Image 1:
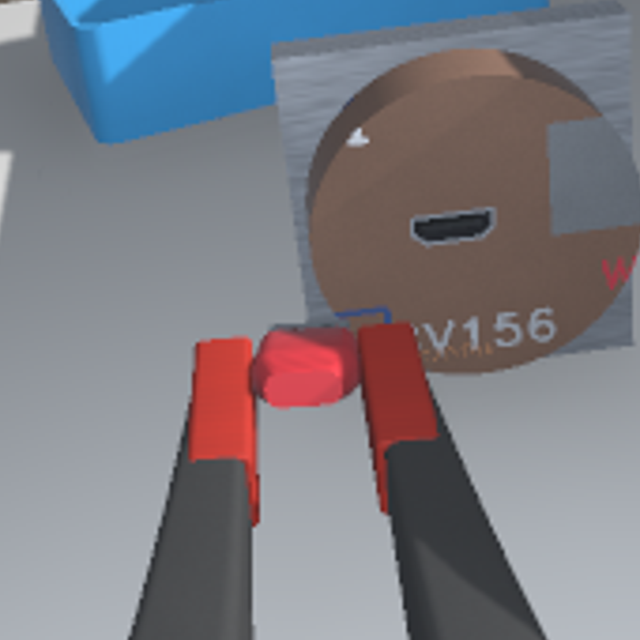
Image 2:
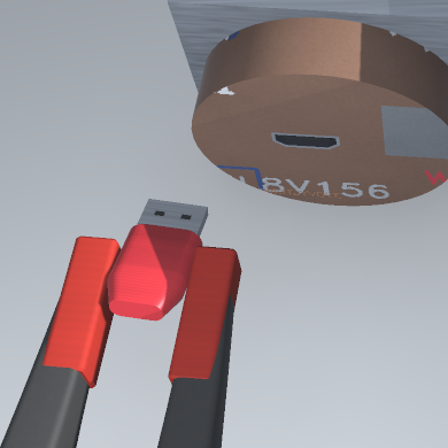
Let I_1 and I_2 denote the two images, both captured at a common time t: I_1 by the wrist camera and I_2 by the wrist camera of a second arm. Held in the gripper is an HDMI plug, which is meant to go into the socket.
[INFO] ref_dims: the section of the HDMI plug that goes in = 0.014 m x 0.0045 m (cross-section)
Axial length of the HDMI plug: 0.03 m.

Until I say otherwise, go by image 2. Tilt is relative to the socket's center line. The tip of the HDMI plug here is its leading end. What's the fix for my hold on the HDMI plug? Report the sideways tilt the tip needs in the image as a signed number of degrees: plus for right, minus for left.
-6.9°

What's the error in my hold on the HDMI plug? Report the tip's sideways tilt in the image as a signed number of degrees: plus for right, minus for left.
6.9°

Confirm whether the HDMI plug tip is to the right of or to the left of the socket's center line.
Left

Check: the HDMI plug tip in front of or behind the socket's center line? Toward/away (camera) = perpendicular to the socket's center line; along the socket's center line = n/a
Behind

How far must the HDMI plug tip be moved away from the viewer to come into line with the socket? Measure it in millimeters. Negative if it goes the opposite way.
-15.6

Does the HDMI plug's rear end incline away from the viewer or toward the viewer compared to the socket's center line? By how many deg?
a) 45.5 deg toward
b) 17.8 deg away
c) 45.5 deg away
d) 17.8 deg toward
d
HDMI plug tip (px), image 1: (310,334)
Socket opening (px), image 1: (453,227)
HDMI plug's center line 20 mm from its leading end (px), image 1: (306,369)
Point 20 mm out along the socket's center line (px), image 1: (474,283)
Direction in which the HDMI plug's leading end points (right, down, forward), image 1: [0.04, -0.05, 1.00]
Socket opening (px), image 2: (306,141)
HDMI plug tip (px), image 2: (179,208)
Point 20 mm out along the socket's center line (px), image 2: (293,219)
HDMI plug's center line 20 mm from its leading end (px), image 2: (151,274)
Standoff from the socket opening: 14.9 mm
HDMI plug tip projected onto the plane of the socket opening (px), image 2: (191,152)
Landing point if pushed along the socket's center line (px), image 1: (306,290)
